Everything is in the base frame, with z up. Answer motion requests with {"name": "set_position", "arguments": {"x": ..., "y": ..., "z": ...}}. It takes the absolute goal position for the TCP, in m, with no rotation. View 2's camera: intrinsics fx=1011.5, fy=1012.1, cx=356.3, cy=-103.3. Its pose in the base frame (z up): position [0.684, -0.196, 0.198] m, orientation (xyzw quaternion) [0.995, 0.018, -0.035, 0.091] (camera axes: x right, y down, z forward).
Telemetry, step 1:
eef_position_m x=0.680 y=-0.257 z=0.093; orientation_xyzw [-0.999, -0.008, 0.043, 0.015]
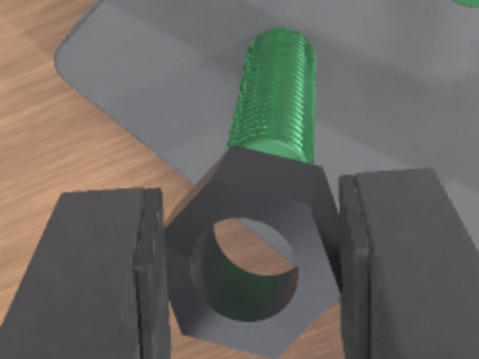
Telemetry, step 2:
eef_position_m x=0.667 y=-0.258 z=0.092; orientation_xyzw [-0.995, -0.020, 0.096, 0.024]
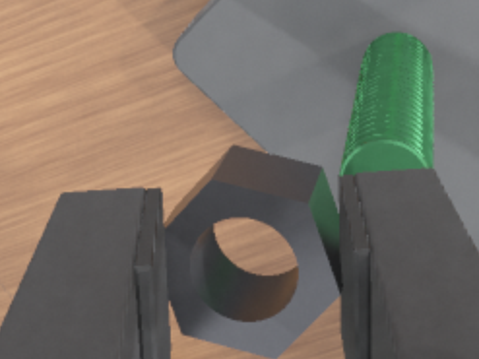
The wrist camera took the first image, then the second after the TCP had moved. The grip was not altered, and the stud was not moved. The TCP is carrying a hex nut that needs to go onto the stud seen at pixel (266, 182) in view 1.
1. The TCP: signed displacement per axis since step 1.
x=-0.013 y=-0.001 z=-0.001

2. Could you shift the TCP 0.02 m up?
{"name": "set_position", "arguments": {"x": 0.667, "y": -0.258, "z": 0.112}}
